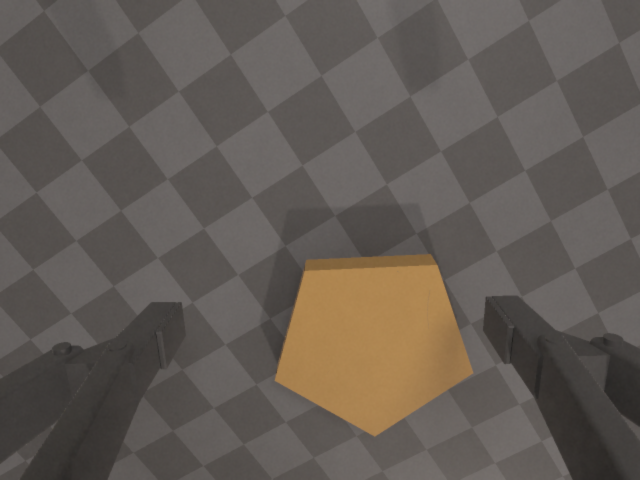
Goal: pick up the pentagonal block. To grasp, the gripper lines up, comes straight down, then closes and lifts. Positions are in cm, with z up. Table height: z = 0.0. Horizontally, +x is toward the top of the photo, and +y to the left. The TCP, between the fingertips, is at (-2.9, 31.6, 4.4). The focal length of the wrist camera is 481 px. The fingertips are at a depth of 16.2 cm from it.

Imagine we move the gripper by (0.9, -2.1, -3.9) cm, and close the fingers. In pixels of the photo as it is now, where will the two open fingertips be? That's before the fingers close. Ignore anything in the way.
(260, 255) and (509, 250)

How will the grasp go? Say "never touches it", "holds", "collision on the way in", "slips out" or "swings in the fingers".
slips out

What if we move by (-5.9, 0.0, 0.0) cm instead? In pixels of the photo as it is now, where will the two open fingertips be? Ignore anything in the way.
(197, 460) and (467, 457)

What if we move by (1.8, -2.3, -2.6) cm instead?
(259, 245) and (528, 239)
